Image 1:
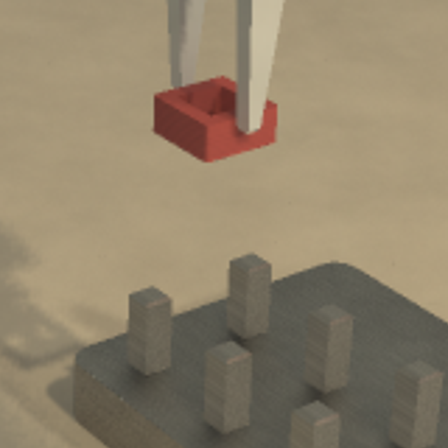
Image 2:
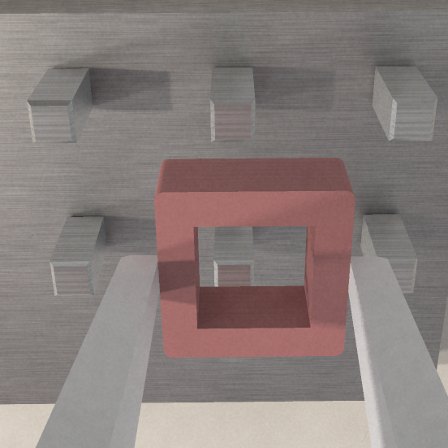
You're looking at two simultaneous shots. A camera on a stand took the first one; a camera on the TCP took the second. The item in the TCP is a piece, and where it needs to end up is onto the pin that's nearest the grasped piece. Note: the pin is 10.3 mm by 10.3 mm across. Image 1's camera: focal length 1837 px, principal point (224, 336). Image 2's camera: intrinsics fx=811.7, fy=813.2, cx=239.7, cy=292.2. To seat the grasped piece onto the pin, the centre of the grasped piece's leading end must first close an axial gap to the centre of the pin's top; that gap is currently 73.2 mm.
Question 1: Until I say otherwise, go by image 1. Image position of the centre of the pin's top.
(229, 350)

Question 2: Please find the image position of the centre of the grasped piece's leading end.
(214, 137)

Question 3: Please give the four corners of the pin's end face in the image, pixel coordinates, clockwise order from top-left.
(210, 348), (231, 340), (248, 352), (227, 359)

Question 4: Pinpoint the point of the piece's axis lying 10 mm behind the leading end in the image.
(215, 105)

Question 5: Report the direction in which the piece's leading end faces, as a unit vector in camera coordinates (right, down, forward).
[-0.04, 0.86, 0.51]

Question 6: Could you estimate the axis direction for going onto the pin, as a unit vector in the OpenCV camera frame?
[-0.04, 0.86, 0.51]

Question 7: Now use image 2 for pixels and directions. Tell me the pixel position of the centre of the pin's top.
(232, 122)

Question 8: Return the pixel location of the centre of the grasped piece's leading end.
(252, 239)

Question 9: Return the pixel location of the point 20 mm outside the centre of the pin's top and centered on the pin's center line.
(233, 154)

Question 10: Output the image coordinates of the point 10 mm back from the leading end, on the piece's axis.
(253, 273)

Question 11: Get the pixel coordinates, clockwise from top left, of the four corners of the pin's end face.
(214, 104), (251, 104), (250, 139), (215, 139)

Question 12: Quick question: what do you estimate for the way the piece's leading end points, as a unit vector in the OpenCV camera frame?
[-0.01, -0.52, 0.86]

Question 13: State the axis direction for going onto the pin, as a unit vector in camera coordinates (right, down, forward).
[-0.01, -0.52, 0.86]

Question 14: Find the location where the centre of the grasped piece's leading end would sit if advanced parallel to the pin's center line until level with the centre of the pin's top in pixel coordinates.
(244, 89)

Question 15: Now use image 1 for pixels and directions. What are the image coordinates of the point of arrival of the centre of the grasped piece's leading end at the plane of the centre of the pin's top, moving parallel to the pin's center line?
(205, 353)

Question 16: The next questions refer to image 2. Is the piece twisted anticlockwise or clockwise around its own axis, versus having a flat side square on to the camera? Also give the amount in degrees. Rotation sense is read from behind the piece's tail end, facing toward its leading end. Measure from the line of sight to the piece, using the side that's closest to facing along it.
3 degrees clockwise

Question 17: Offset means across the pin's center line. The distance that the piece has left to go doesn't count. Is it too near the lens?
Yes

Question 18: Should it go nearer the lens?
No
